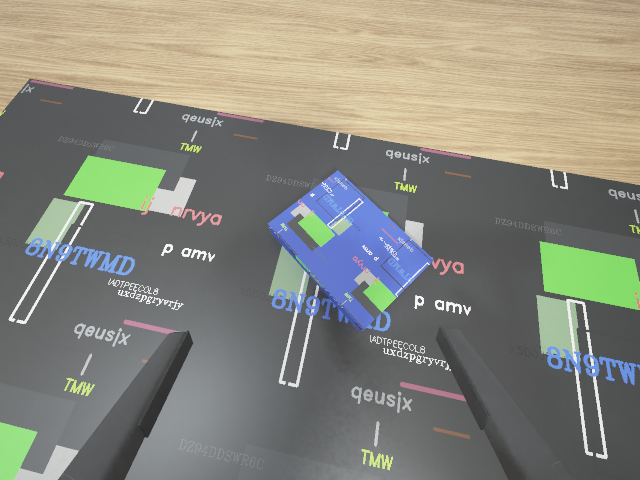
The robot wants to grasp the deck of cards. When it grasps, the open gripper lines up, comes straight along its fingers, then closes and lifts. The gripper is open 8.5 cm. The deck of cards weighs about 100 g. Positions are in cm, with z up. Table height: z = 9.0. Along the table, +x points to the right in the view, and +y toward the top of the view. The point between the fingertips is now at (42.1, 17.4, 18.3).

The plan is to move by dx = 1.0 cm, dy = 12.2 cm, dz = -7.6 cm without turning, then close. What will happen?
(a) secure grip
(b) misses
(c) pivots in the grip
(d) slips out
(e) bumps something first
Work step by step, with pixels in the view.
Open fingertips: (274, 170) and (383, 169)
Their height above the table: 1.7 cm
Way in: clear.
The fingers overlap it by 0.7 cm from their tips.
They meet a corner or a slope.
That's too steep for friction to hold.
Answer: d

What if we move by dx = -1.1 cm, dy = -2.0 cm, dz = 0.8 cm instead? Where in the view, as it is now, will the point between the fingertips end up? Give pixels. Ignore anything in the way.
(278, 408)

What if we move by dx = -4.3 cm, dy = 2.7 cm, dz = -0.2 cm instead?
(203, 261)
